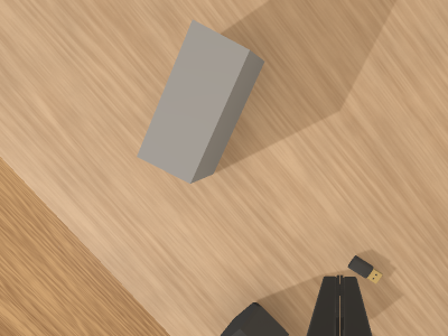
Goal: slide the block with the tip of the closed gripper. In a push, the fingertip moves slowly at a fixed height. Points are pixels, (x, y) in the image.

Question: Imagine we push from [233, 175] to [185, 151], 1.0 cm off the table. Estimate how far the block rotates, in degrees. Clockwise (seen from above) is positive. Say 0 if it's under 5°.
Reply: 29
